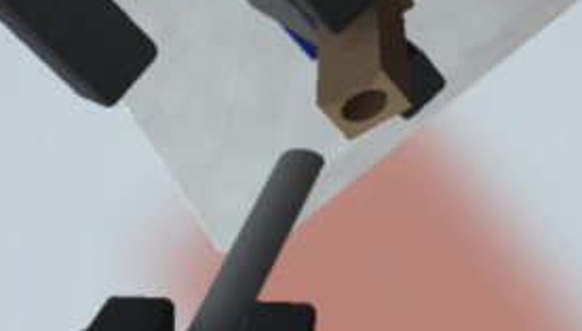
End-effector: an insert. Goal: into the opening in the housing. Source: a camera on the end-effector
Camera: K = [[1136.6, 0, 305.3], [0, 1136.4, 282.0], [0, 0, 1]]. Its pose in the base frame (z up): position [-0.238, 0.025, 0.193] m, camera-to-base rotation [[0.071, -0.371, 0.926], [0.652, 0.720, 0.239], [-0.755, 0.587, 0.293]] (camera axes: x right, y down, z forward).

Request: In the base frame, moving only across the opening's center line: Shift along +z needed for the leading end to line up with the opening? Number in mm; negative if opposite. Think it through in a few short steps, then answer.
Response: Move right ≈ 9.9 mm, along [0.05, 0.64, -0.77]
Move to the far side ≈ -4.1 mm, along [0.42, 0.69, 0.59]
z: 9.9 × -0.77 + -4.1 × 0.59 = -10.0 mm
Answer: -10.0
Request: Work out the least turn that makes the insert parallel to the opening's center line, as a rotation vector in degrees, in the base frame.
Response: [-9, -17, -8]
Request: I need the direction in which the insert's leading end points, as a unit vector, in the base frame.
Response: [0.83, -0.17, -0.53]
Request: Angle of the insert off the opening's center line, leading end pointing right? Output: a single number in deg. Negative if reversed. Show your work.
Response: Leading end at (301, 160)
30 mm back along its center line: (226, 306)
If it were straight, that would be at (299, 303)
The difference has a component of 74.4 px left
At about 7.19 px/mm, that's 74.4 / 7.19 = 10.3 mm
Its tail end leans asin(10.3 / 30) = 20° that way, so its leading end points right
Answer: 20
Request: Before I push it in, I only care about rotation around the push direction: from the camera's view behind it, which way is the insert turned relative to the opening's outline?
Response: Clockwise
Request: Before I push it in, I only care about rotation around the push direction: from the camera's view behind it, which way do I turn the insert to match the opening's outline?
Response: Counterclockwise
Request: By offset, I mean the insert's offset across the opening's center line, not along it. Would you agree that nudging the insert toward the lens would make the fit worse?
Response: No
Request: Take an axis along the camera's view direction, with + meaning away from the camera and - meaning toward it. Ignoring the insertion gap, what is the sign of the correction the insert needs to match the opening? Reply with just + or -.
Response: -
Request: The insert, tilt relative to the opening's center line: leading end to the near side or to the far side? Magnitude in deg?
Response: 5 degrees to the near side
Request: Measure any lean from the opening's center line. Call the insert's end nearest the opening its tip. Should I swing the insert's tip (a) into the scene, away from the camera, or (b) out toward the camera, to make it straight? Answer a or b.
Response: a
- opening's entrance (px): (364, 105)
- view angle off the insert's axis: 50 degrees
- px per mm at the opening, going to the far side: 5.1
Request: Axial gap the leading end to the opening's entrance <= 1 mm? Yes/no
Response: no
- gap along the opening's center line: 8.3 mm
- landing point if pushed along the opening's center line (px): (302, 127)
